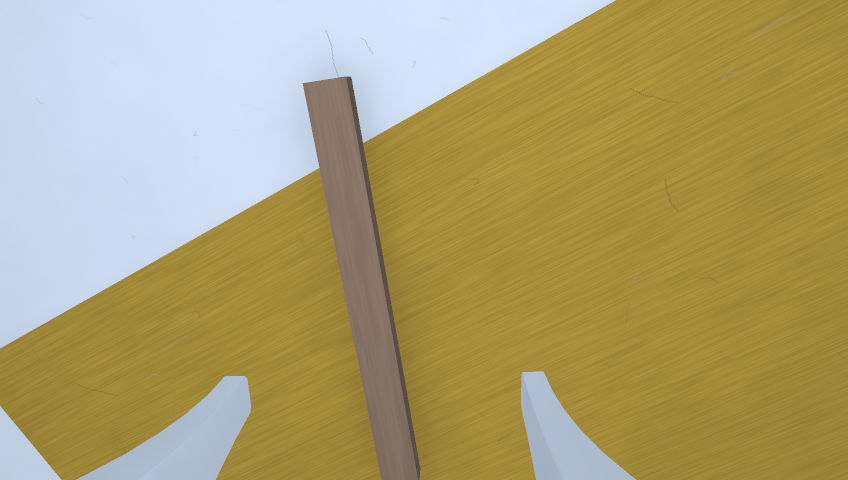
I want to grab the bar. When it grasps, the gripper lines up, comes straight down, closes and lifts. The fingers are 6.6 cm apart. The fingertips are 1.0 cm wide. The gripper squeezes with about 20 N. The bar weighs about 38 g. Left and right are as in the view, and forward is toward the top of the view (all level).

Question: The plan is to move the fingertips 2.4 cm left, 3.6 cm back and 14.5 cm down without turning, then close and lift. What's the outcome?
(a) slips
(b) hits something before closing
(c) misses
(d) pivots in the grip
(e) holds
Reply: e
